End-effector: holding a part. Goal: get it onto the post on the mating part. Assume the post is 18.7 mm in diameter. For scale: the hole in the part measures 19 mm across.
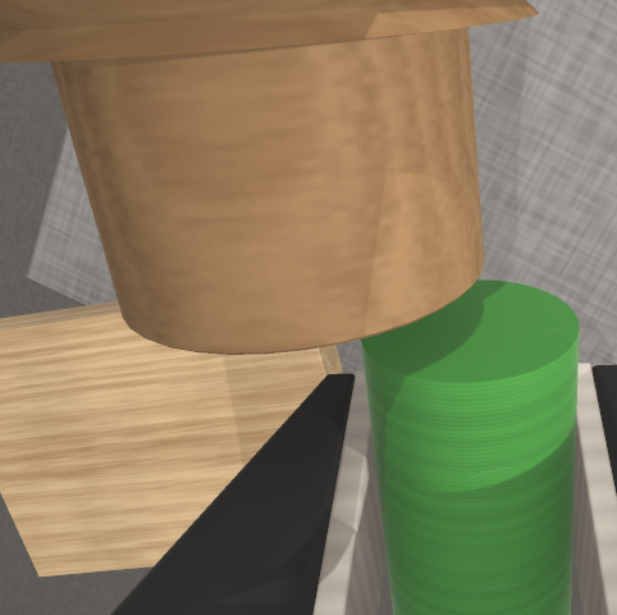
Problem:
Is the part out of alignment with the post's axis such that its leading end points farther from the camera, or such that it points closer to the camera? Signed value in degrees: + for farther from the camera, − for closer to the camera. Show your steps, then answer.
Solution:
Leading end at [310, 275]
10 mm back along its center line: [290, 154]
If it were straight, that would be at [293, 155]
The difference has a component of 1.8 px farther from the camera
At about 3.47 px/mm, that's 1.8 / 3.47 = 0.5 mm
Its tail end leans asin(0.5 / 10) = 3° that way, so its leading end points closer to the camera
=> -3
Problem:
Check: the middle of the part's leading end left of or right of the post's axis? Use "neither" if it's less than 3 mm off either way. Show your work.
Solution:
Leading end at [310, 275], post at [469, 324]
Gap along the axis ≈ 5.3 mm
Pushed straight on, it lands at [319, 332]
Its miss has a component of 150.7 px left
Scale that way ≈ 11.76 px/mm
Offset = 150.7 / 11.76 = 12.8 mm
=> Left
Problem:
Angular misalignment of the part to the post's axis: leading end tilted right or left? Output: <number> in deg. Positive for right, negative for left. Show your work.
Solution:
Leading end at [310, 275]
10 mm back along its center line: [290, 154]
If it were straight, that would be at [293, 155]
The difference has a component of 3.4 px left
At about 13.35 px/mm, that's 3.4 / 13.35 = 0.3 mm
Its tail end leans asin(0.3 / 10) = 2° that way, so its leading end points right
=> 2
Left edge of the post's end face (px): [360, 335]
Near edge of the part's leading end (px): [296, 353]
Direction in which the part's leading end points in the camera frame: [0.06, 0.91, 0.40]
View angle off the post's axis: 62°
